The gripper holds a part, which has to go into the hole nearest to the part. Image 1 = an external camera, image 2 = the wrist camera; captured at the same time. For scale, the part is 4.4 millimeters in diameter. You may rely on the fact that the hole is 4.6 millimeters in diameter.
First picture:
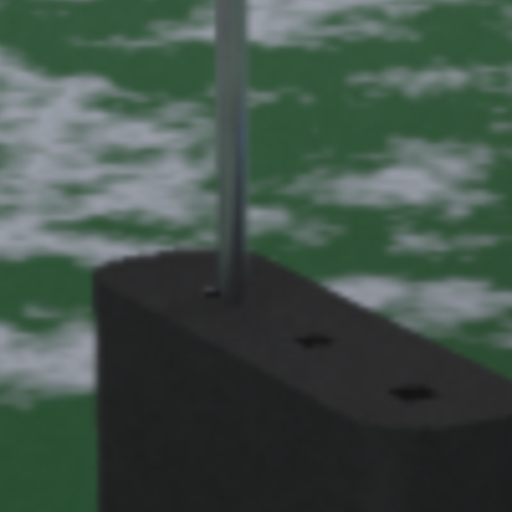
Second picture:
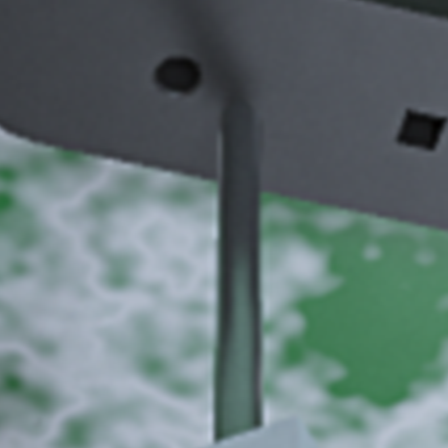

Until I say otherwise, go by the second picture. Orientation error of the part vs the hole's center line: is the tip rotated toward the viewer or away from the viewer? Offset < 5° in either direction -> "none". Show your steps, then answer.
Tip at [239, 107]
30 mm back along its center line: [239, 290]
If it were straight, that would be at [241, 294]
The difference has a component of 3.3 px toward the viewer
At about 8.11 px/mm, that's 3.3 / 8.11 = 0.4 mm
Its rear end leans asin(0.4 / 30) = 1° that way, so its tip points away from the viewer
=> none
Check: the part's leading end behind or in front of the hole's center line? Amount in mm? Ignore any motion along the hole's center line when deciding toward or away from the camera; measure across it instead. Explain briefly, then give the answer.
The second picture: tip at [239, 107], hole at [178, 77]
The first picture: tip at [232, 305], hole at [220, 292]
Let g be the gap along the axis, d the offset away from the second picture's camera, and s the offset to the right in the second picture
s ≈ 6.5 mm
In the second picture it looks 2.9 mm out along the axis: 0.57 g + 0.82 d - 0.02 s = 2.9
In the first picture it looks -1.8 mm out along the axis: 0.96 g - 0.18 d - 0.2 s = -1.8
Solving: g = 0.2 mm, d = 3.6 mm
=> behind, 3.6 mm
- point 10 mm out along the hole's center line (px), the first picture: [220, 220]
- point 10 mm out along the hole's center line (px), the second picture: [176, 133]
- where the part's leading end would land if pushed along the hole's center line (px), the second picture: [239, 106]
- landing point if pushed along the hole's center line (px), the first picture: [232, 306]
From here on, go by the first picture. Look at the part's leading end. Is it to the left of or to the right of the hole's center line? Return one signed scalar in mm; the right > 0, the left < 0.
1.7
